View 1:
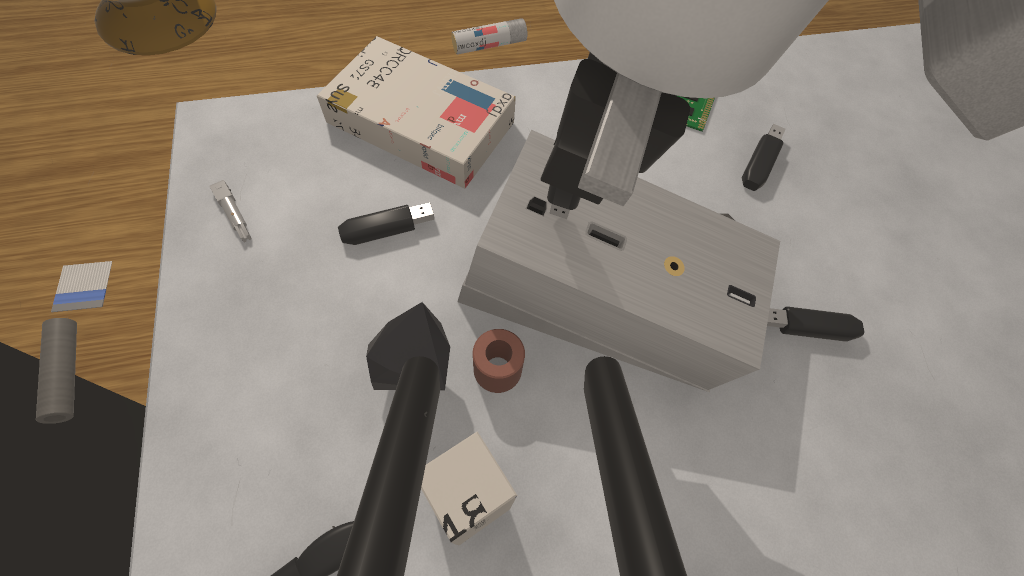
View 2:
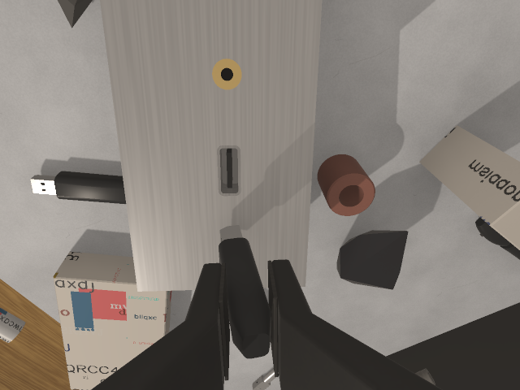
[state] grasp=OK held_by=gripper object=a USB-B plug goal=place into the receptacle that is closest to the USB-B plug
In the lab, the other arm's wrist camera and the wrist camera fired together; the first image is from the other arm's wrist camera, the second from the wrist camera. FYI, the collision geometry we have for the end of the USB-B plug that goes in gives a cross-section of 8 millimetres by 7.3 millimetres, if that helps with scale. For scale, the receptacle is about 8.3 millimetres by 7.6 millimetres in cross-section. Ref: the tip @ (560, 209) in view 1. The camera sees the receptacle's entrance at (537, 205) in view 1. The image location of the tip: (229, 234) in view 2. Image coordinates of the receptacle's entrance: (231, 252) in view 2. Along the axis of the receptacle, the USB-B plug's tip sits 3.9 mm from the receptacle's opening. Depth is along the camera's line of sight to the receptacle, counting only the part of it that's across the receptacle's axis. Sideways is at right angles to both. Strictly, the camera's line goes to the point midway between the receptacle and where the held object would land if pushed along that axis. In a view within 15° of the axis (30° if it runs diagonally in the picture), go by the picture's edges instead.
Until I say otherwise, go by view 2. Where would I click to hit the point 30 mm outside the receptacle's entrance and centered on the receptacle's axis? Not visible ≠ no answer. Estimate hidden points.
(229, 298)

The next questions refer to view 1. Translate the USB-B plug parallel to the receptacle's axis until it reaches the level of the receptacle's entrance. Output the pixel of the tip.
(558, 214)

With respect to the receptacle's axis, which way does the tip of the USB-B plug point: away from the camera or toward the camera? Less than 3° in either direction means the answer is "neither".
Away

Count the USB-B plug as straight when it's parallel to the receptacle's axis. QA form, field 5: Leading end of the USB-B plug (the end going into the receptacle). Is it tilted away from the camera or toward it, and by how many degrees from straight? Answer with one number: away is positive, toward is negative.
9°

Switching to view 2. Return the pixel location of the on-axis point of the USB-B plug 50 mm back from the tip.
(255, 341)

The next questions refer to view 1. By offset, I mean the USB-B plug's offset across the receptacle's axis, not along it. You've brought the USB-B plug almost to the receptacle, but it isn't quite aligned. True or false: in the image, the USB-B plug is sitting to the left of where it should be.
False

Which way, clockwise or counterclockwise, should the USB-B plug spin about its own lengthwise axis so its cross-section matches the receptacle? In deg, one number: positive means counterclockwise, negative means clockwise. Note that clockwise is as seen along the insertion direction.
-2

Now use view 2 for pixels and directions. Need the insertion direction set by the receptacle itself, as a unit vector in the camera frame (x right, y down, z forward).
[-0.06, -0.33, 0.94]

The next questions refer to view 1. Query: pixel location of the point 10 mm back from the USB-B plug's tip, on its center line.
(563, 198)

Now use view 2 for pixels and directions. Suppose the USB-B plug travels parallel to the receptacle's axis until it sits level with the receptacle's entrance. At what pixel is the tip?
(229, 230)

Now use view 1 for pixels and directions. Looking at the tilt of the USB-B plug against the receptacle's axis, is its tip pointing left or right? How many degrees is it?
Right, 7°

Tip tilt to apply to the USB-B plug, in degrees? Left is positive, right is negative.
+7°

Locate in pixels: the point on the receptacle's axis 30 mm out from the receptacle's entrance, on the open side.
(556, 165)

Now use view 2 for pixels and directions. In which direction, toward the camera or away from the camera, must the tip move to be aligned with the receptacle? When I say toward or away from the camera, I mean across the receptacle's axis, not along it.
Away

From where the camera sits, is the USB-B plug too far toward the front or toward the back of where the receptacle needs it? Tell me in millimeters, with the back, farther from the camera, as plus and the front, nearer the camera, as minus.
-9.8 mm
